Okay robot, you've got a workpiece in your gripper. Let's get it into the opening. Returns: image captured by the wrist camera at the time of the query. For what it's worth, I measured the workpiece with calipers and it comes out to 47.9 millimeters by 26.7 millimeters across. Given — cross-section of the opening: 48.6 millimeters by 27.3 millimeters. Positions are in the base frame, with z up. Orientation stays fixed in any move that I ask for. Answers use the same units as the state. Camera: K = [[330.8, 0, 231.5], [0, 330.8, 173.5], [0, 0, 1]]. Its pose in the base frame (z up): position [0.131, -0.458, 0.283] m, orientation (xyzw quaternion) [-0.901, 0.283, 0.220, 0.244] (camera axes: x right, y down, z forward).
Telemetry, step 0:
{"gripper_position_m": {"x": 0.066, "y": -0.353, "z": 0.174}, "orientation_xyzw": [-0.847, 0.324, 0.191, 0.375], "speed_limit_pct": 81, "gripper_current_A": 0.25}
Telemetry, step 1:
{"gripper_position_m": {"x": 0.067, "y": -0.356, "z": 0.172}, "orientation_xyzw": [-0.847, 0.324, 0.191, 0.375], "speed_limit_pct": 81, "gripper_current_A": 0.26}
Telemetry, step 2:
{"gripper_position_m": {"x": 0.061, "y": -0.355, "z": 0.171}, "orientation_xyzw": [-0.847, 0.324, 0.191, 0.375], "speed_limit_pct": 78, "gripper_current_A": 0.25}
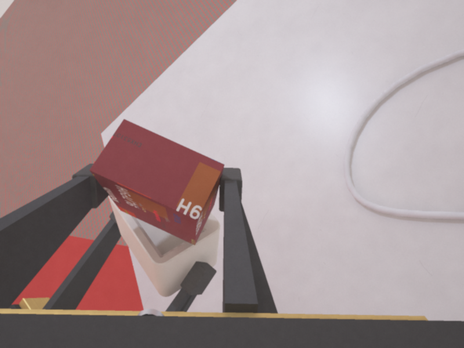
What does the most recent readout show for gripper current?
0.25 A

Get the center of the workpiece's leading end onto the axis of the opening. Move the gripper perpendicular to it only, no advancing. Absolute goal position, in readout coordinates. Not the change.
{"x": 0.058, "y": -0.351, "z": 0.173}
